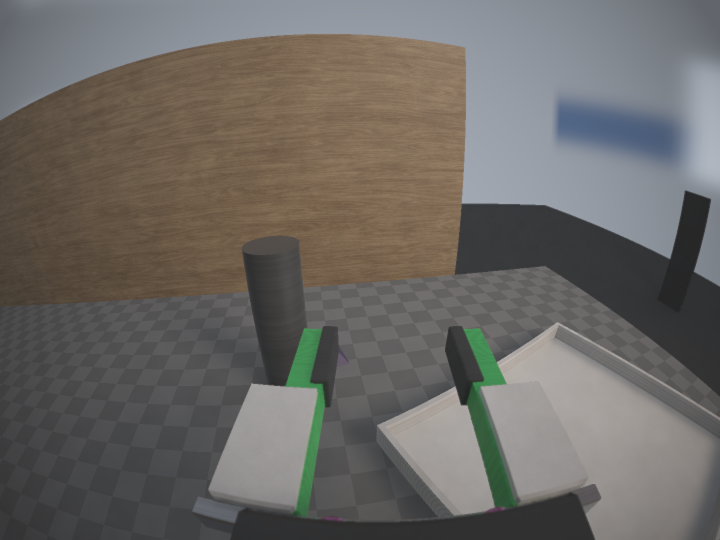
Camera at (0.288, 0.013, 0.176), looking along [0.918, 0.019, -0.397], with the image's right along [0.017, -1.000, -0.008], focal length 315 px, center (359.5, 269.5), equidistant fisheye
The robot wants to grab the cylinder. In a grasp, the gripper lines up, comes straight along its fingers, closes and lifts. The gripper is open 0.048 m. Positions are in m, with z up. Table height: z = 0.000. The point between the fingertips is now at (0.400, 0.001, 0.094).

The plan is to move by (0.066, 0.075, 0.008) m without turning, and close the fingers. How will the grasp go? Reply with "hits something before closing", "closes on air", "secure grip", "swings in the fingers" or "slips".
secure grip

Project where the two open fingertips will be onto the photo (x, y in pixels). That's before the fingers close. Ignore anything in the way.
(233, 264) and (303, 265)
